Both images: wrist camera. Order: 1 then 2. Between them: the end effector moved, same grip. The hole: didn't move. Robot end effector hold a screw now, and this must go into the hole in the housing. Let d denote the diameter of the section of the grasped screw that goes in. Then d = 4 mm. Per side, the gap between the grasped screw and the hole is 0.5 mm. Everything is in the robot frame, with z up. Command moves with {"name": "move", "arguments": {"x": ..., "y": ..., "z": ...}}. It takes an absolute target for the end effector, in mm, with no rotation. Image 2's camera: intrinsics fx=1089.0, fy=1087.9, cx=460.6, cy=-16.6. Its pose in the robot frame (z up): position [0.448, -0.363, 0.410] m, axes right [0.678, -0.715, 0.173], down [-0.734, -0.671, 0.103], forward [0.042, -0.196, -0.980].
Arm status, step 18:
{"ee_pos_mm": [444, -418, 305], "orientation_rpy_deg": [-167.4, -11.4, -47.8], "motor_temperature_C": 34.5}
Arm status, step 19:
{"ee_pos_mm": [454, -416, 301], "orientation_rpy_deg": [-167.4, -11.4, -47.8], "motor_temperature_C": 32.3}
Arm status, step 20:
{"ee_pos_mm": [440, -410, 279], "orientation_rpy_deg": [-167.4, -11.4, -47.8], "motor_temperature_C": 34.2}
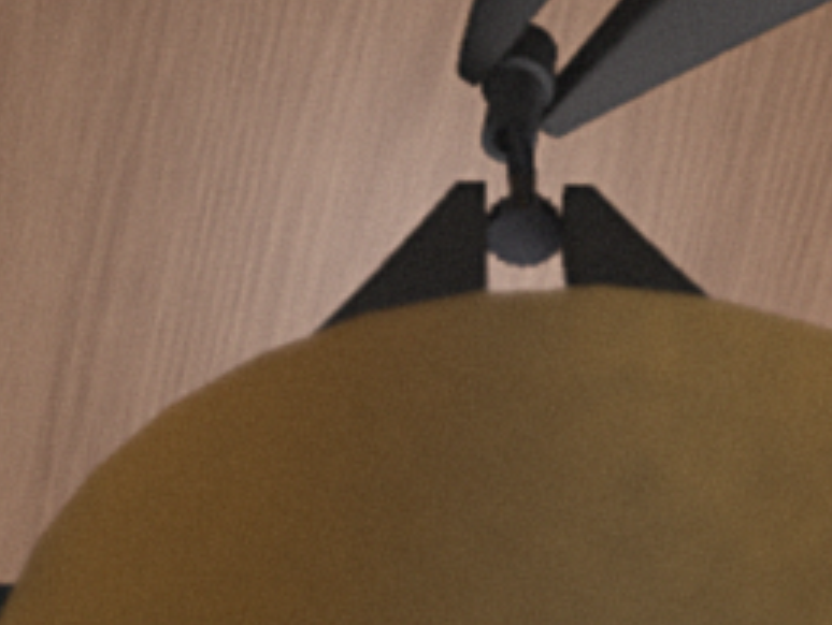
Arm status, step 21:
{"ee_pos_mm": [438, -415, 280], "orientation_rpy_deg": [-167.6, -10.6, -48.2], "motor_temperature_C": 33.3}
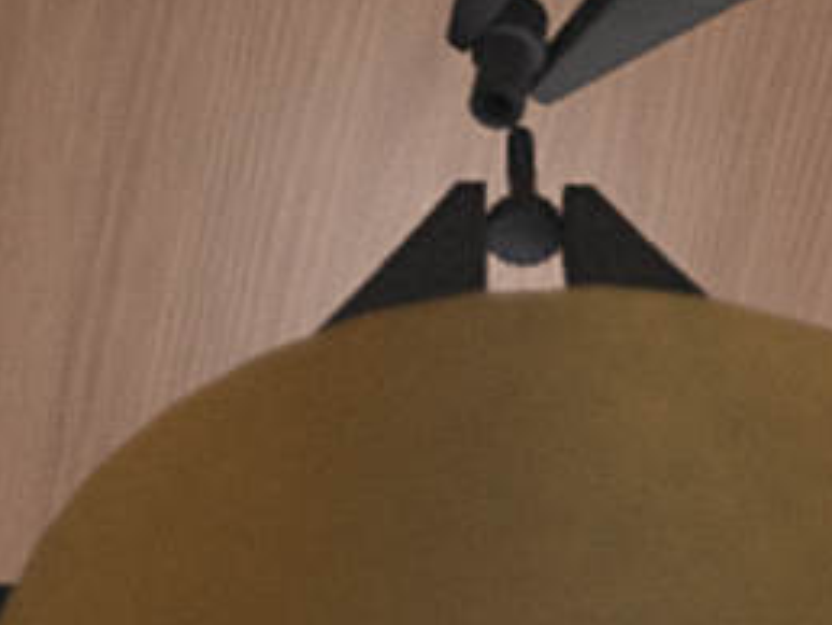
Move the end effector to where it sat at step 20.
{"name": "move", "arguments": {"x": 440, "y": -410, "z": 279}}

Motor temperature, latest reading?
33.3 C
